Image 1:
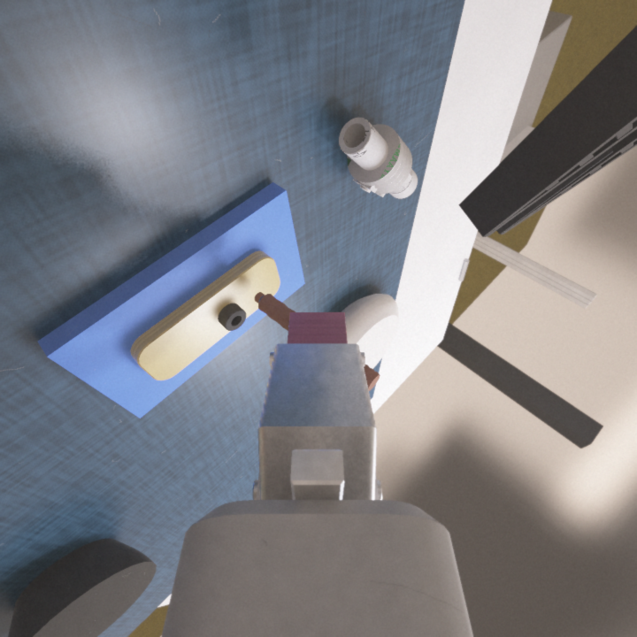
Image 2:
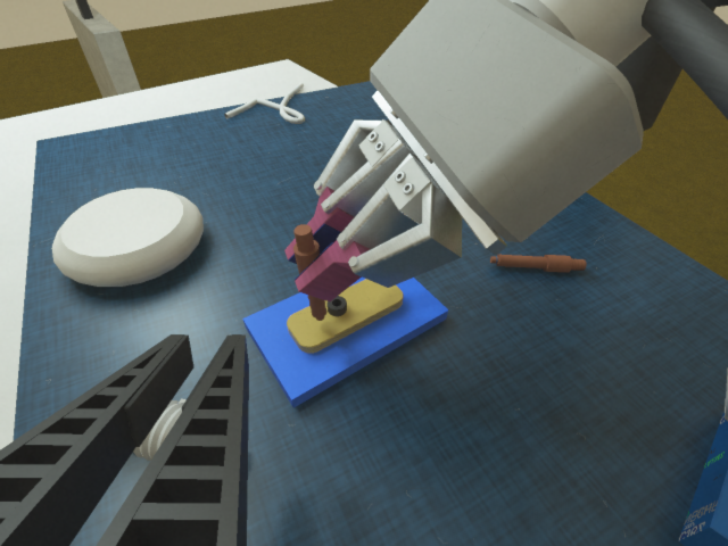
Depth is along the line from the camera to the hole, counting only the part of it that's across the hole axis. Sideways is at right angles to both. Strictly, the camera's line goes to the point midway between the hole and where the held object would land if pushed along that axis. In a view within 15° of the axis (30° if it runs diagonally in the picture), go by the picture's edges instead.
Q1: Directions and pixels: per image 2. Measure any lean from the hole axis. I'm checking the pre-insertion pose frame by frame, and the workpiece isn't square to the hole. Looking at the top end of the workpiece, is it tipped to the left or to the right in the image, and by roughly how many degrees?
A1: To the left, about 3.7°

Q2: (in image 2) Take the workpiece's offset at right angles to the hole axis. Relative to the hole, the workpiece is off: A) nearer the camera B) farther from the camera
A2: A

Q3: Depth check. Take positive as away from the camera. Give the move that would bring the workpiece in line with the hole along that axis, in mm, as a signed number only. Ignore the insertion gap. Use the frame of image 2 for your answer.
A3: +10.7

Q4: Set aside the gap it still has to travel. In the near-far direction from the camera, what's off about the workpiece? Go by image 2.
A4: It's too near the camera.

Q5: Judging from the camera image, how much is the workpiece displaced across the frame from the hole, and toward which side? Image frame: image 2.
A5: 10.4 mm toward the left
